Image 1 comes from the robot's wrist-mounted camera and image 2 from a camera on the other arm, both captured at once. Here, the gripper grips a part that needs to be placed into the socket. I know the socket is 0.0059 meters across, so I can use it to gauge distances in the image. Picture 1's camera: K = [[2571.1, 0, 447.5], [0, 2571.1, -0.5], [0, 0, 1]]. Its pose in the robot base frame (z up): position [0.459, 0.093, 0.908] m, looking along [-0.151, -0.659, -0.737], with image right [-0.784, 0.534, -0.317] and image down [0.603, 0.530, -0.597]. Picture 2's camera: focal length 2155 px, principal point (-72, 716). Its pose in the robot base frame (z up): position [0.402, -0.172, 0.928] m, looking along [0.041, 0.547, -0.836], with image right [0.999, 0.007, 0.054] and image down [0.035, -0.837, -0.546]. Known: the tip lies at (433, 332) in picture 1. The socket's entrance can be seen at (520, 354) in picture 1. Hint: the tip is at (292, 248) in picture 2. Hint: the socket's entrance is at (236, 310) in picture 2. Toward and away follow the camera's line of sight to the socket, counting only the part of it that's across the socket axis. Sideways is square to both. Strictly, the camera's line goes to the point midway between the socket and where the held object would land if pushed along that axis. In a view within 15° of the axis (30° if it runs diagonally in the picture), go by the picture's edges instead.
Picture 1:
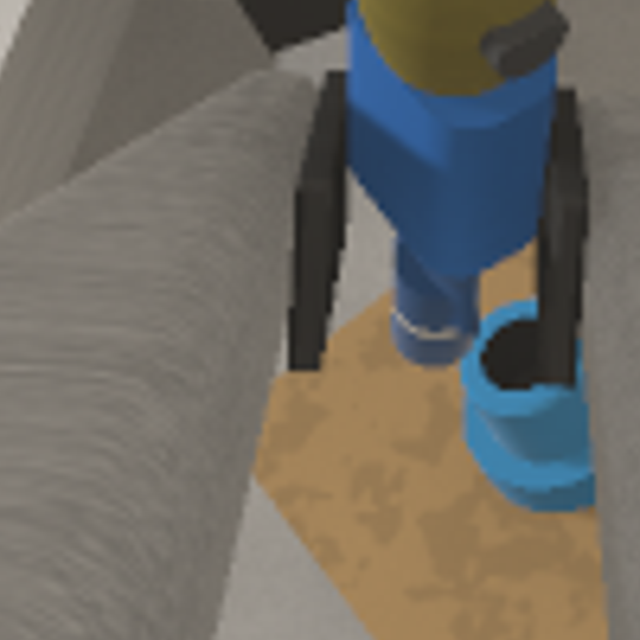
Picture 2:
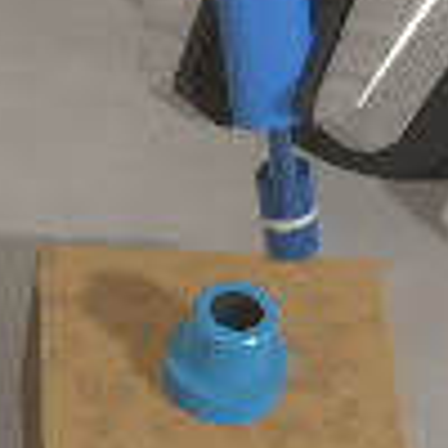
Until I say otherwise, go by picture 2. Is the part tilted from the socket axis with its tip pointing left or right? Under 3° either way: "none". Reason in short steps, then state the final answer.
Tip at (292, 248)
20 mm back along its center line: (270, 73)
If it were straight, that would be at (333, 97)
The difference has a component of 67.1 px left
At about 10.37 px/mm, that's 67.1 / 10.37 = 6.5 mm
Its upper end leans asin(6.5 / 20) = 19° that way, so its tip points right
Final answer: Right
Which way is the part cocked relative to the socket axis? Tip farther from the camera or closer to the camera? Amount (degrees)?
Closer, 9°
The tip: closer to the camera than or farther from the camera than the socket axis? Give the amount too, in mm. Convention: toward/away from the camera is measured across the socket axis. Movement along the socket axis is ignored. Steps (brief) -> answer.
Picture 2: tip at (292, 248), socket at (236, 310)
Picture 1: tip at (433, 332), socket at (520, 354)
Let g be the gap along the axis, d the offset away from picture 2's camera, and s the offset to the right in picture 2
s ≈ 4.1 mm
In picture 2 it looks 7.5 mm out along the axis: 0.71 g + 0.71 d - 0.01 s = 7.5
In picture 1 it looks 4.2 mm out along the axis: 0.57 g - 0.82 d + 0.08 s = 4.2
Solving: g = 9.1 mm, d = 1.6 mm
Final answer: Farther, 1.6 mm
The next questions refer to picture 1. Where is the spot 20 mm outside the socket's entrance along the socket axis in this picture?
(427, 198)
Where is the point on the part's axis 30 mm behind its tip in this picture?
(451, 67)
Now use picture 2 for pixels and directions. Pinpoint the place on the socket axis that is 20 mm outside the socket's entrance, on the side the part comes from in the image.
(271, 169)
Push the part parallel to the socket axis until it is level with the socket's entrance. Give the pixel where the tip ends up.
(276, 309)
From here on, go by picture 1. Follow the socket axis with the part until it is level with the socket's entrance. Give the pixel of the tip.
(475, 398)
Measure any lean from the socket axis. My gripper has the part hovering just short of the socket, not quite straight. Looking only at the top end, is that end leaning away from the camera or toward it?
Toward the camera.
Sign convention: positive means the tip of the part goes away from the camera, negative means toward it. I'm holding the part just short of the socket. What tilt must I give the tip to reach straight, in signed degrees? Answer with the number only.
-11
